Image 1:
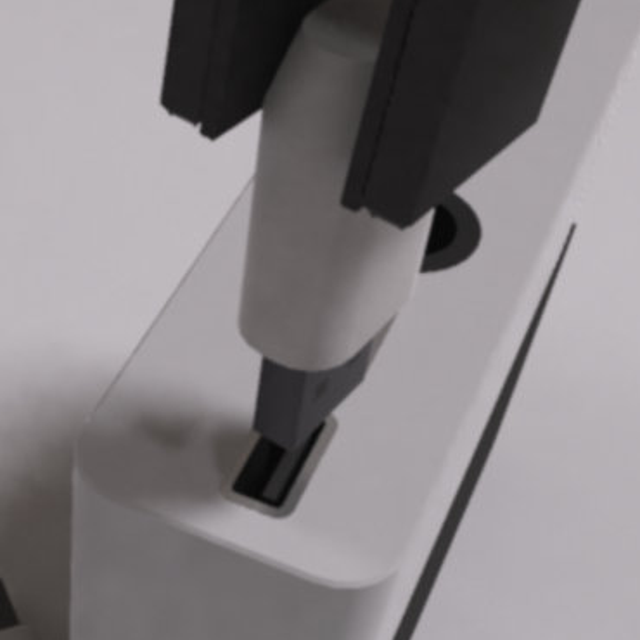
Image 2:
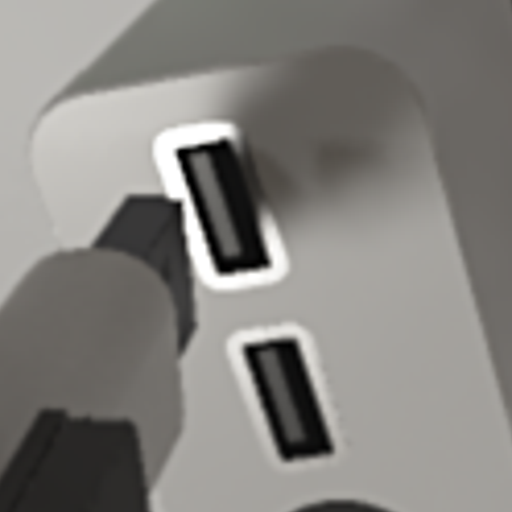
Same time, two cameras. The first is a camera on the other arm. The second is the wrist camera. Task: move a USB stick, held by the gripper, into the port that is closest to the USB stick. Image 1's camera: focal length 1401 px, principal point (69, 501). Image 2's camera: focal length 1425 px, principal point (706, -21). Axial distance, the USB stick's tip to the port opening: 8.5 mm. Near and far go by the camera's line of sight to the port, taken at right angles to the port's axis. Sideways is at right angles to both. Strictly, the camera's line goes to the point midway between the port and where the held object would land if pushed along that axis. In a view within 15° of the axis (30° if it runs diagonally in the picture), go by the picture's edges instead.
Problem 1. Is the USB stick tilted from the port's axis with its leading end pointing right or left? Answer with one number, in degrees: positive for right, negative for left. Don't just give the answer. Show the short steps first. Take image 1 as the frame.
Leading end at (308, 405)
30 mm back along its center line: (358, 127)
If it were straight, that would be at (366, 132)
The difference has a component of 8.5 px left
At about 13.53 px/mm, that's 8.5 / 13.53 = 0.6 mm
Its rear end leans asin(0.6 / 30) = 1° that way, so its leading end points right
=> 1
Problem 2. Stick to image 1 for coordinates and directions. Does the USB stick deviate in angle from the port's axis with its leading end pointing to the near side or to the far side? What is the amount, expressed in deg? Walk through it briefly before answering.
Leading end at (308, 405)
30 mm back along its center line: (358, 127)
If it were straight, that would be at (366, 132)
The difference has a component of 3.6 px to the far side
At about 8.1 px/mm, that's 3.6 / 8.1 = 0.4 mm
Its rear end leans asin(0.4 / 30) = 1° that way, so its leading end points to the near side
=> 1 deg to the near side
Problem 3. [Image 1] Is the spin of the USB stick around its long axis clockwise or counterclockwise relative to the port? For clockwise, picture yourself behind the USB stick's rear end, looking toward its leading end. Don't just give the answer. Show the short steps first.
Across its leading end, its midline runs from (288, 393) to (329, 416)
Matched to the port, that would run from (285, 397) to (331, 413)
So it's rolled about 13° clockwise
=> Clockwise
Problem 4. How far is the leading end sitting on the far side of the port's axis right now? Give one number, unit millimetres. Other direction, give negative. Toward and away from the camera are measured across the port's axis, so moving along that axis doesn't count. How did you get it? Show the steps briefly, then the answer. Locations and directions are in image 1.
Image 1: leading end at (308, 405), port at (279, 455)
Image 2: leading end at (163, 261), port at (223, 208)
Let g be the gap along the axis, d the offset away from image 1's camera, and s the offset to the right in image 1
s ≈ 1.7 mm
In image 1 it looks 5.0 mm out along the axis: 0.66 g + 0.75 d - 0.01 s = 5.0
In image 2 it looks -1.6 mm across the axis (right is positive): 0.85 d - 0.53 s = -1.6
Solving: g = 8.5 mm, d = -0.8 mm
=> -0.8
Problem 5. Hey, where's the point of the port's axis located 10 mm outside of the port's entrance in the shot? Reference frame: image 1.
(293, 383)
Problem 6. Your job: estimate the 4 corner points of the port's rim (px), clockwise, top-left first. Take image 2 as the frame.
(169, 145), (230, 135), (275, 268), (215, 278)
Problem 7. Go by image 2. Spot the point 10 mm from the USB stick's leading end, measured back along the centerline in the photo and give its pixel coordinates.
(116, 337)
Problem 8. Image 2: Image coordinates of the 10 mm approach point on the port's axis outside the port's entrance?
(181, 273)
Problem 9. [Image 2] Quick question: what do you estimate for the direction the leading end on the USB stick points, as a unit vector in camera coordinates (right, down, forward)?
[-0.03, -0.35, 0.94]
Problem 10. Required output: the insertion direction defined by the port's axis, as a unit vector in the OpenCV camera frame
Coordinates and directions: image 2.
[0.00, -0.34, 0.94]
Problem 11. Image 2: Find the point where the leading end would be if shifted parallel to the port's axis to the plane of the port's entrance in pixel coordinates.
(200, 207)
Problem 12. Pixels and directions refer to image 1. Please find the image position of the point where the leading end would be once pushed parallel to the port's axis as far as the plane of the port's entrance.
(295, 465)
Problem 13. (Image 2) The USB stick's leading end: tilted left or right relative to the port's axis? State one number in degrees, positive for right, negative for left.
-1
